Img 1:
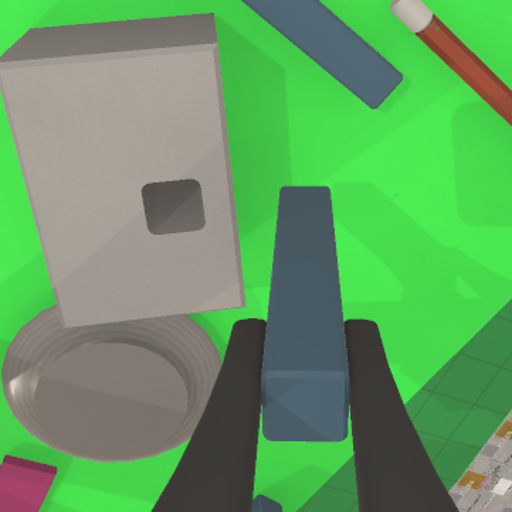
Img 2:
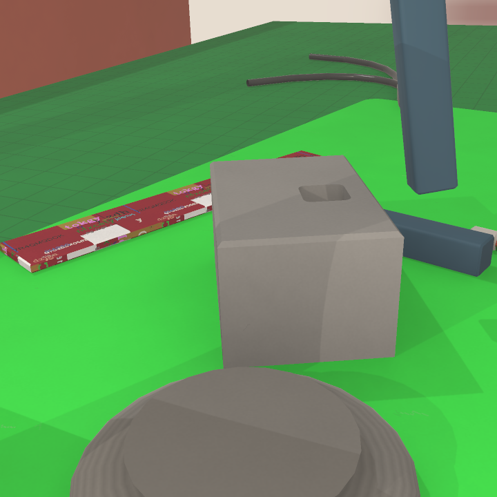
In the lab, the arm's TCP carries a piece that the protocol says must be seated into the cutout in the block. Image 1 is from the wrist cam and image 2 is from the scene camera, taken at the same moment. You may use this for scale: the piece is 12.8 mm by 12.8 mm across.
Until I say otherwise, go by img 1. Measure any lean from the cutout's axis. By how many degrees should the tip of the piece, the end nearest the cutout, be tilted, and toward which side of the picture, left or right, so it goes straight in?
8° to the left
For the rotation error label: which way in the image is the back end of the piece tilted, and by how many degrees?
Left, 8°
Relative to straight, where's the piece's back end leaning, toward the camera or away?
It's leaning toward the camera.
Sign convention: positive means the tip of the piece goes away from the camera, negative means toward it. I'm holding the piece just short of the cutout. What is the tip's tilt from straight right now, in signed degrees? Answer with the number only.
5
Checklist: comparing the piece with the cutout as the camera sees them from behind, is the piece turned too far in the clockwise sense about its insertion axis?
Yes
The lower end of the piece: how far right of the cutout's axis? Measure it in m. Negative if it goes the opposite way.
0.033
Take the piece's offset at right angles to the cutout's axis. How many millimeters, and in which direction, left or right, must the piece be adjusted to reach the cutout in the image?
33 mm, left
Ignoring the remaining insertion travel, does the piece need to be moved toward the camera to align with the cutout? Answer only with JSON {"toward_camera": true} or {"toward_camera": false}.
{"toward_camera": true}
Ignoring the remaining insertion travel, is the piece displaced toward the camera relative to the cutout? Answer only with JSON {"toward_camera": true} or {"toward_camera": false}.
{"toward_camera": false}
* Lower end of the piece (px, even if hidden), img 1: (305, 208)
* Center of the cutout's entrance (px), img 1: (173, 207)
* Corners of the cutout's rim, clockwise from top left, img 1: (139, 184), (199, 177), (206, 229), (149, 236)
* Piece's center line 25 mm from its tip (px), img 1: (305, 250)
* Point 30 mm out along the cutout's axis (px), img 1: (169, 269)
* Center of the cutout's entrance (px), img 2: (324, 192)
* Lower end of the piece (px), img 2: (432, 186)
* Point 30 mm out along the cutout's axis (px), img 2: (326, 95)
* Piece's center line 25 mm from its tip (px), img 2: (425, 105)
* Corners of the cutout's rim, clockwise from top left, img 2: (297, 186), (342, 183), (352, 199), (304, 202)
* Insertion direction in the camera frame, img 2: [0.03, 0.91, 0.42]
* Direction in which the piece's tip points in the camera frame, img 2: [0.17, 0.92, 0.35]
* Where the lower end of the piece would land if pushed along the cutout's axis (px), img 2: (431, 191)
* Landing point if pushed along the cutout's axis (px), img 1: (304, 205)
